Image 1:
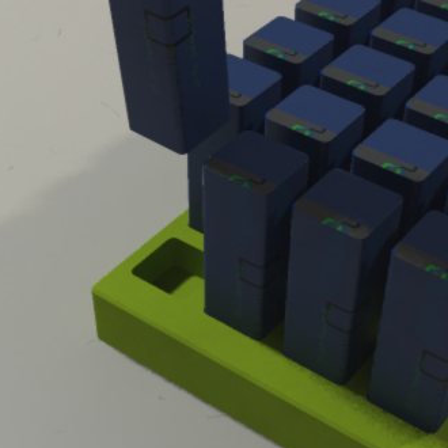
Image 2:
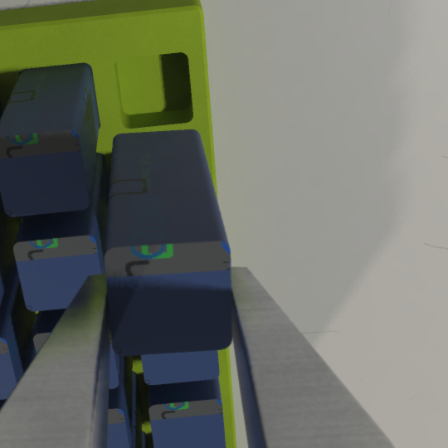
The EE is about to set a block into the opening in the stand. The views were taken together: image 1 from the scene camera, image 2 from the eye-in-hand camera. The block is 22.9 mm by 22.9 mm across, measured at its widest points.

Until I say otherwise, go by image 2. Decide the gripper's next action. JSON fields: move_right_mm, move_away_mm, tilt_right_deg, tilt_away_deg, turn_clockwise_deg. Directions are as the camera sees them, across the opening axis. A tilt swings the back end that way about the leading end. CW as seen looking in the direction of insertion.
{"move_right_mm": -0.1, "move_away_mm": -3.8, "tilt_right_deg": -1, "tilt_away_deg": 5, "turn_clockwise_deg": -3}
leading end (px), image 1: (180, 122)
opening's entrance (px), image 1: (177, 267)
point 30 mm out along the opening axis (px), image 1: (174, 197)
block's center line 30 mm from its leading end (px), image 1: (169, 34)
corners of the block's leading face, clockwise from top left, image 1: (126, 128), (177, 90), (234, 117), (183, 156)
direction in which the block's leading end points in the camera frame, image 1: [0.06, 0.66, 0.75]
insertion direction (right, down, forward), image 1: [-0.01, 0.70, 0.72]
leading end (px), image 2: (158, 173)
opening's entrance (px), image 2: (154, 91)
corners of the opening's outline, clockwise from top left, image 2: (113, 59), (187, 51), (193, 122), (122, 129)
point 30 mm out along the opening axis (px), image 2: (155, 124)
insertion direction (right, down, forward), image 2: [-0.03, -0.49, 0.87]
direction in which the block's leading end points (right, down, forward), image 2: [-0.04, -0.42, 0.91]
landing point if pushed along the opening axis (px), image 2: (155, 102)
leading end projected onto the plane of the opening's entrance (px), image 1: (184, 261)
